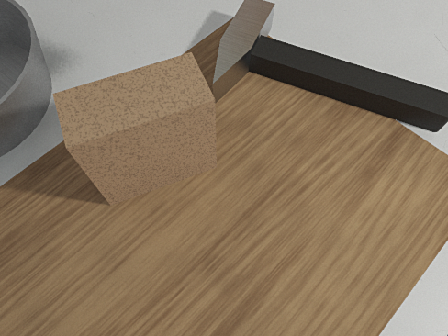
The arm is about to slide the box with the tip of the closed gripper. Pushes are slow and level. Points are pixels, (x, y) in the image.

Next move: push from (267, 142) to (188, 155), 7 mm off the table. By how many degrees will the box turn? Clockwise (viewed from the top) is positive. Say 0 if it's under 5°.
0
